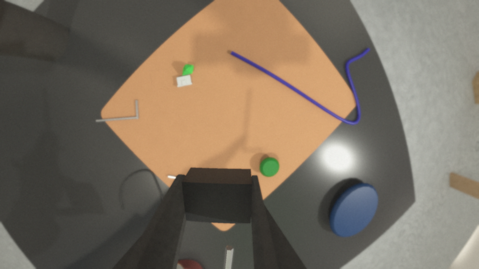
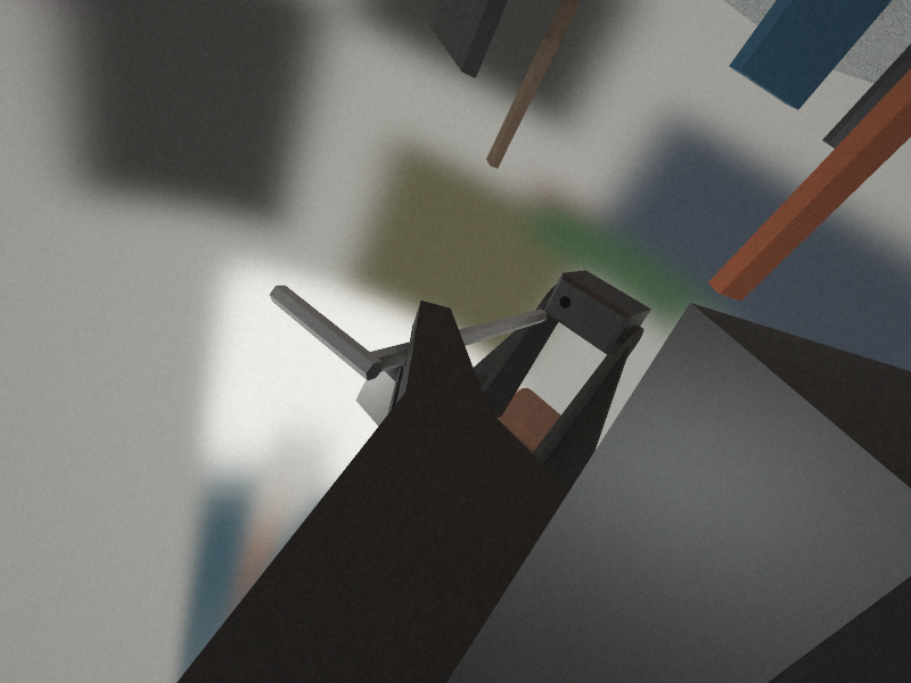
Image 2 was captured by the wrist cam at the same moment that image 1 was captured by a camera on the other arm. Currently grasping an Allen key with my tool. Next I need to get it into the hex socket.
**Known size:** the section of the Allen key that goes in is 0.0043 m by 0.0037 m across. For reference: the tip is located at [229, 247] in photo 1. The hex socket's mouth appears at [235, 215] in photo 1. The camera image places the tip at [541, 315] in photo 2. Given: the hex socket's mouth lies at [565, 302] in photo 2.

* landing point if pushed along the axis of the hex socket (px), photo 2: [571, 308]
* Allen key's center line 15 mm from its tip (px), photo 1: [227, 264]
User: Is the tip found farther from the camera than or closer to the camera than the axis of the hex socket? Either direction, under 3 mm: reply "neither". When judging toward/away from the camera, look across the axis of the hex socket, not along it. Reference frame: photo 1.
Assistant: neither
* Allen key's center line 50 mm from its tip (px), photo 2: [453, 340]
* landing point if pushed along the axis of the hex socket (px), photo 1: [228, 215]
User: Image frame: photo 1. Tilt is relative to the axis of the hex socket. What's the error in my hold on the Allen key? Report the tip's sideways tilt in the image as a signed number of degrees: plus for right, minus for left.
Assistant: 5°
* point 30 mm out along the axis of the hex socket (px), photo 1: [235, 257]
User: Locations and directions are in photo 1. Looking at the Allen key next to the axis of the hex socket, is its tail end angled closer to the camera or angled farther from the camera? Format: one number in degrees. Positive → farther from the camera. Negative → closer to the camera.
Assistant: 4
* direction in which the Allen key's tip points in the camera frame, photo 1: [0.09, -0.96, -0.28]
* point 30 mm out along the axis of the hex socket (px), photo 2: [520, 311]
